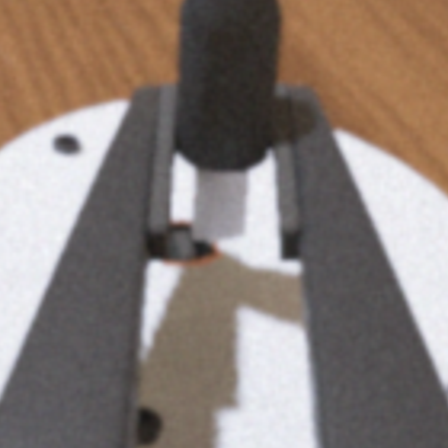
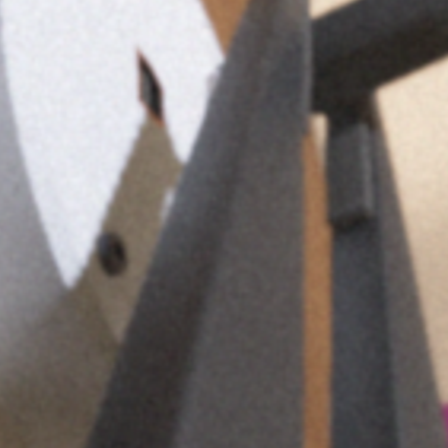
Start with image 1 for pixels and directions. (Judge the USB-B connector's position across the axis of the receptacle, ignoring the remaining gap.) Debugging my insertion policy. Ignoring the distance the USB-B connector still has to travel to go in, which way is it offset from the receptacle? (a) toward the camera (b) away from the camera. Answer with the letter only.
a
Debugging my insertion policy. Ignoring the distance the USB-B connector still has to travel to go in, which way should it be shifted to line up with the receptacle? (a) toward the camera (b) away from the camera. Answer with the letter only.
b
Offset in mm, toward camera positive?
5 mm
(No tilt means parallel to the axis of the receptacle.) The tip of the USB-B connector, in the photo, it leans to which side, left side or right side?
right
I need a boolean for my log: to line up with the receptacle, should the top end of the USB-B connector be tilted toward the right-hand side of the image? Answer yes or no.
yes
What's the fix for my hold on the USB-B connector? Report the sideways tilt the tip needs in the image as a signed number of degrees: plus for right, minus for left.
-8°
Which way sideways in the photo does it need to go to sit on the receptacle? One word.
left
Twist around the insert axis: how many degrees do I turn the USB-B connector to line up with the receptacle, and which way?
16°, counterclockwise
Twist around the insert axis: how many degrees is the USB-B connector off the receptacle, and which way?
16°, clockwise
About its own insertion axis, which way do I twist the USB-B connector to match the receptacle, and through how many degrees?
Counterclockwise, through 16 degrees.
